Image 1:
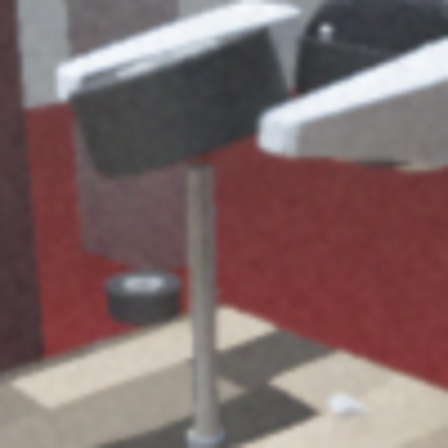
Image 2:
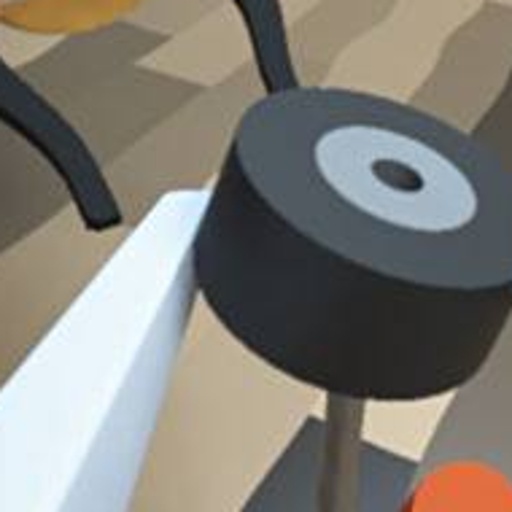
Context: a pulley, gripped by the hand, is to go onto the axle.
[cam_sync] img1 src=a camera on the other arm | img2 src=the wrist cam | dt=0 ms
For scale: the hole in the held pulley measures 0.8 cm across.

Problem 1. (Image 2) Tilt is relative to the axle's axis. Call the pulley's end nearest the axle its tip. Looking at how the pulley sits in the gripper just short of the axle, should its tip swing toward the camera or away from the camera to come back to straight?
Its tip should swing 7° away from the camera.

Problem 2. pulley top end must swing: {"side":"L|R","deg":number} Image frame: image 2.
{"side":"L","deg":16}

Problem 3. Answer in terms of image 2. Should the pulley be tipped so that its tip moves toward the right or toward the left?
Its tip should move toward the right.

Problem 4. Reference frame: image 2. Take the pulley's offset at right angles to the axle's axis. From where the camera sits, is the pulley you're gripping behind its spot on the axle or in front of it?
Behind

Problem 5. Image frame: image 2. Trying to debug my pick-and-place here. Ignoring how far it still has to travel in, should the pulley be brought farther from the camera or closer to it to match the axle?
Closer
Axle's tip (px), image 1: (199, 166)
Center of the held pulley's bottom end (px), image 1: (195, 140)
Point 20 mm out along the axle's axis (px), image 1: (195, 76)
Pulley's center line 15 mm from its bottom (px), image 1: (172, 75)
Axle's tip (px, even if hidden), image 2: (352, 335)
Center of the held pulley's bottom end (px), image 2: (348, 282)
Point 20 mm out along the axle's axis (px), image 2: (364, 227)
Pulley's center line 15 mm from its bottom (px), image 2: (387, 198)
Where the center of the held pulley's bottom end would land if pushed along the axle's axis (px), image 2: (345, 316)
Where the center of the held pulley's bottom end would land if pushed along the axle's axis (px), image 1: (196, 170)

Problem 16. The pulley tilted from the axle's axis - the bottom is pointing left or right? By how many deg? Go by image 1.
Right, 17 degrees
